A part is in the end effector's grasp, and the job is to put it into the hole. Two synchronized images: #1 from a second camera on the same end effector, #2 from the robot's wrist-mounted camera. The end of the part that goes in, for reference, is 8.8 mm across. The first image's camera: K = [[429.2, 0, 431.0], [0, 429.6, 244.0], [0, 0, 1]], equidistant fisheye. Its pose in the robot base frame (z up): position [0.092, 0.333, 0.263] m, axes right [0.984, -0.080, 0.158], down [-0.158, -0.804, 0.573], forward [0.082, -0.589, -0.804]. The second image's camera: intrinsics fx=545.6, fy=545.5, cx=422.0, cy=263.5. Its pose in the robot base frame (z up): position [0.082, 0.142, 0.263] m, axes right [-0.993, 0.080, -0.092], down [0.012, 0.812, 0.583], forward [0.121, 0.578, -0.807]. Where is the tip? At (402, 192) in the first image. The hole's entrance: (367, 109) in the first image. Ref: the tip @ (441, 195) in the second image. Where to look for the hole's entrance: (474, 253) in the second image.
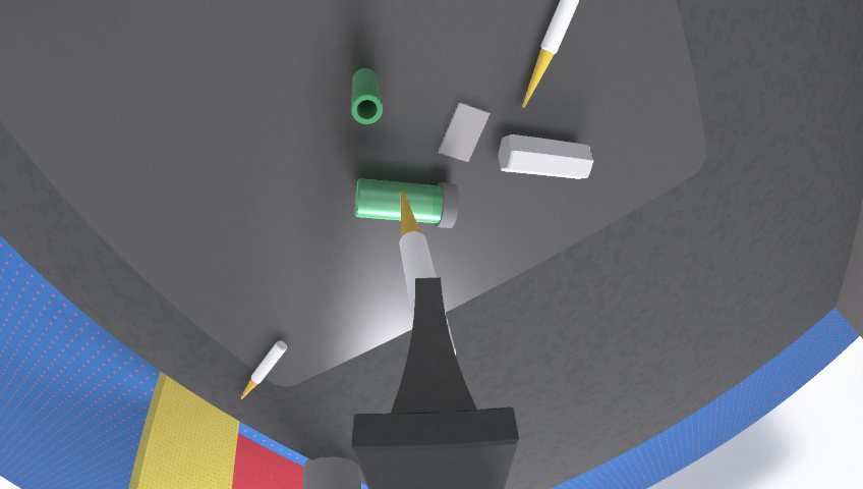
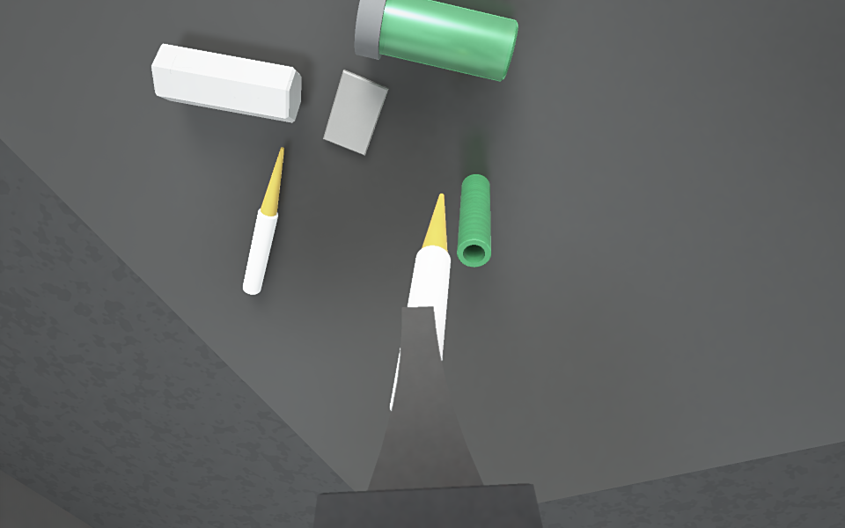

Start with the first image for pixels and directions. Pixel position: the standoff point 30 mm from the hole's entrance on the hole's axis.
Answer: (368, 131)
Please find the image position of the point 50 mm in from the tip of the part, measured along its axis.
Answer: (416, 257)
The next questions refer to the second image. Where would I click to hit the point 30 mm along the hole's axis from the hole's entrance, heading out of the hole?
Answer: (472, 298)
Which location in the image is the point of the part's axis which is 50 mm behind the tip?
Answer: (430, 279)
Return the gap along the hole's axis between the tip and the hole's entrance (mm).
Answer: 16.5 mm
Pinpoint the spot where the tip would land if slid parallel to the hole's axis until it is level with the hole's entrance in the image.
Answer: (444, 175)
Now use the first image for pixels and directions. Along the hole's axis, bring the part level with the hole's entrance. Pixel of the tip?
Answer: (398, 177)
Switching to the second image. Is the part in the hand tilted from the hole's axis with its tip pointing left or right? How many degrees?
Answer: 0 deg
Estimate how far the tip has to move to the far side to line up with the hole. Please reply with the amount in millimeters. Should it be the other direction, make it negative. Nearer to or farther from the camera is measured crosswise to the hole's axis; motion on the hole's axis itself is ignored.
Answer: 36.0
